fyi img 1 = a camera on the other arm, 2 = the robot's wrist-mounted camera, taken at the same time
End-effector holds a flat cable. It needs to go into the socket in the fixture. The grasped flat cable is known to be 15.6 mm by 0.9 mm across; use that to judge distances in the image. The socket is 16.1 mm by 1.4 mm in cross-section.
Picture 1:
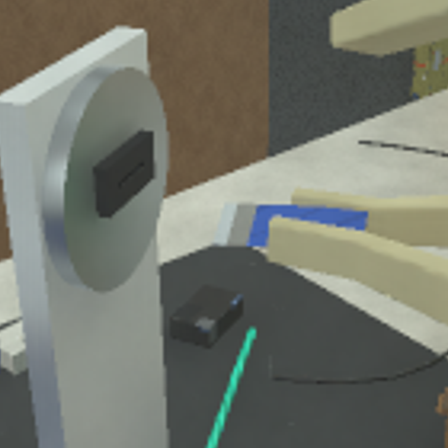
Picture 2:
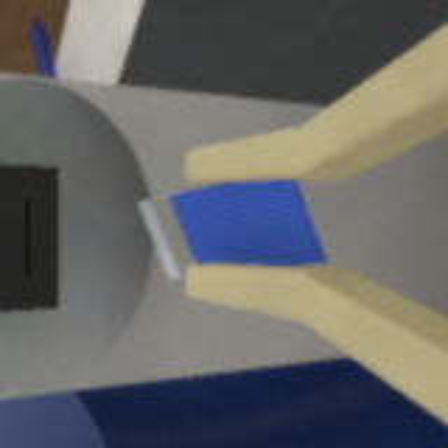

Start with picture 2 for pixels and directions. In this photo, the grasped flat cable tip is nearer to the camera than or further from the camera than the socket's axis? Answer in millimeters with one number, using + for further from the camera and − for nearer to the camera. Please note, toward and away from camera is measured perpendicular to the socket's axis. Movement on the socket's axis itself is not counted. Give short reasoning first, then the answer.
Picture 2: tip at (155, 240), socket at (28, 237)
Picture 1: tip at (219, 224), socket at (132, 174)
Let g be the gap along the axis, d the offset away from picture 2's camera, and s the offset downward in picture 2
s ≈ 0.0 mm
In picture 2 it looks 23.9 mm out along the axis: 0.53 g + 0.85 d = 23.9
In picture 1 it looks 26.6 mm out along the axis: 0.9 g + 0.18 d - 0.39 s = 26.6
Solving: g = 27.3 mm, d = 11.1 mm
=> 11.1
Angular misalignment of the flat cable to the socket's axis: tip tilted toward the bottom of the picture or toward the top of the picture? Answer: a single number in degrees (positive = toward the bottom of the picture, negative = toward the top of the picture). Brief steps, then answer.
Tip at (155, 240)
30 mm back along its center line: (257, 223)
If it were straight, that would be at (270, 242)
The difference has a component of 19.0 px toward the top of the picture
At about 6.09 px/mm, that's 19.0 / 6.09 = 3.1 mm
Its rear end leans asin(3.1 / 30) = 6° that way, so its tip points toward the bottom of the picture
=> 6
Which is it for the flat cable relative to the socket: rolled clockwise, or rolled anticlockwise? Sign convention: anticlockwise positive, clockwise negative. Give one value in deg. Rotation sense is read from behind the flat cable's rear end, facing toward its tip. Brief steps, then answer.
Across its tip, its midline runs from (139, 202) to (170, 278)
Matched to the socket, that would run from (152, 199) to (158, 281)
So it's rolled about 22° anticlockwise
=> 22
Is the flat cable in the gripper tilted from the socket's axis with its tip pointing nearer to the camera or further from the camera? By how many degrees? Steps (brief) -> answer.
If it were straight, the flat cable would be seen about 39° from end-on
It's seen about 34° from end-on
Its rear end leans 39 - 34 = 5° nearer to the camera, so its tip points further from the camera
=> 5° further
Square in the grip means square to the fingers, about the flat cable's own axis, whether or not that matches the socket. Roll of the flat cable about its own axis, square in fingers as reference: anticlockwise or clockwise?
Anticlockwise
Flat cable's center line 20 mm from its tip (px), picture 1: (286, 226)
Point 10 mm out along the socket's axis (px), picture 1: (163, 179)
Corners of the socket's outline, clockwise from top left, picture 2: (26, 198), (31, 198), (31, 277), (26, 277)
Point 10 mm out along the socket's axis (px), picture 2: (55, 238)
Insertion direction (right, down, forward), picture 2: [-0.60, 0.00, 0.80]
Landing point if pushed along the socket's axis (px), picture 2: (74, 238)
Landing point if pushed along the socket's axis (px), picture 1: (133, 209)
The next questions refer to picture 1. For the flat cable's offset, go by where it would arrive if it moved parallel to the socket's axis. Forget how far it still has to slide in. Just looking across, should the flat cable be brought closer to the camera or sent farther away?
closer
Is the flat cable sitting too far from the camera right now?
Yes
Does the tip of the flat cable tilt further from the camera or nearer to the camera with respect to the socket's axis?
Nearer
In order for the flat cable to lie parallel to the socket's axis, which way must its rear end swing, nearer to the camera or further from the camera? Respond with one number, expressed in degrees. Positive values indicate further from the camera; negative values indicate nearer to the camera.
-3
